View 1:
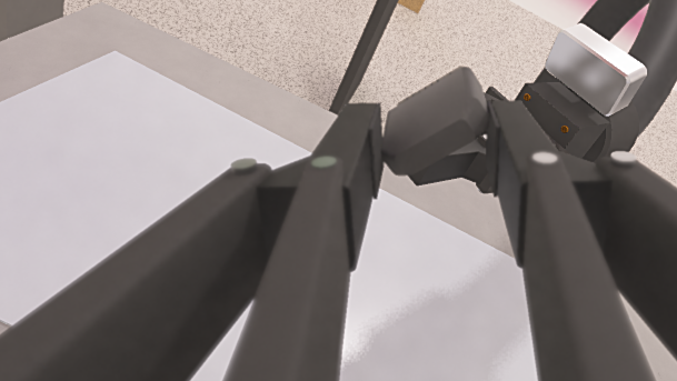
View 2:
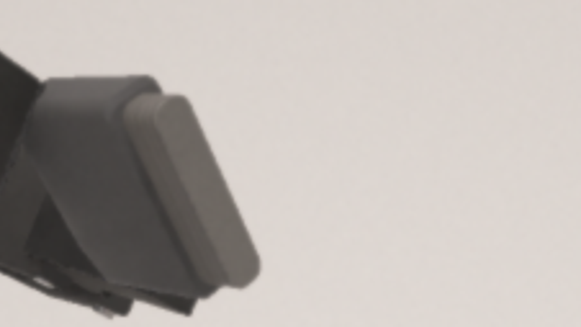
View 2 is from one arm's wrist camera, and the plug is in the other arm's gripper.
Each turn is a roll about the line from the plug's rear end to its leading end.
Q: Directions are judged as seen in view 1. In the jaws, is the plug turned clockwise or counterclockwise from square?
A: counterclockwise

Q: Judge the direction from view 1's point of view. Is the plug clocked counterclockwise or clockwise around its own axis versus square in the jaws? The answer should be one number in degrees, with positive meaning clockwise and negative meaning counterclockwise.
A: -31.3
